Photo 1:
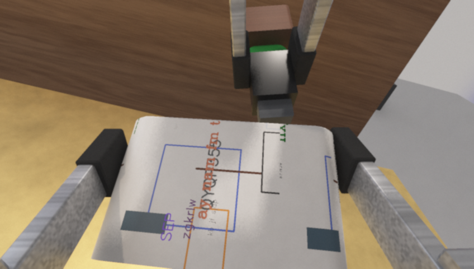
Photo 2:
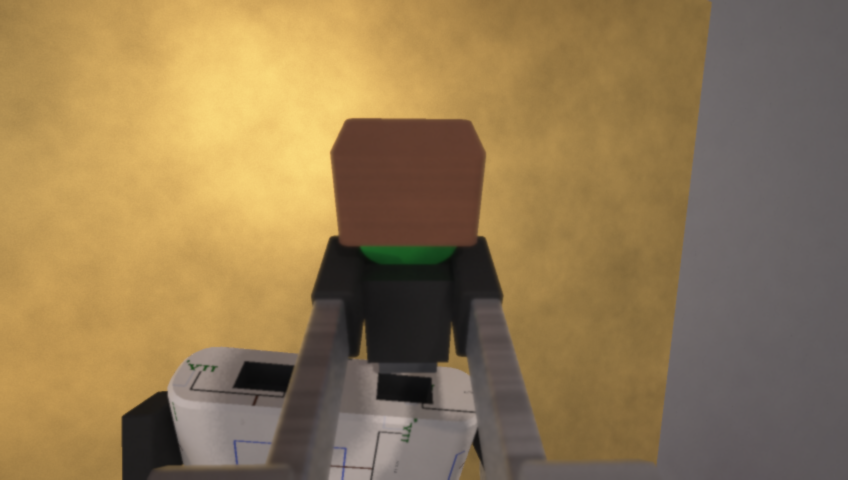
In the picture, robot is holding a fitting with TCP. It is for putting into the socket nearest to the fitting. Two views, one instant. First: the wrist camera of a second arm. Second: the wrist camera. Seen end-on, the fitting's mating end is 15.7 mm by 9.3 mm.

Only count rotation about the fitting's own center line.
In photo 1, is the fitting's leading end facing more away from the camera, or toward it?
Toward
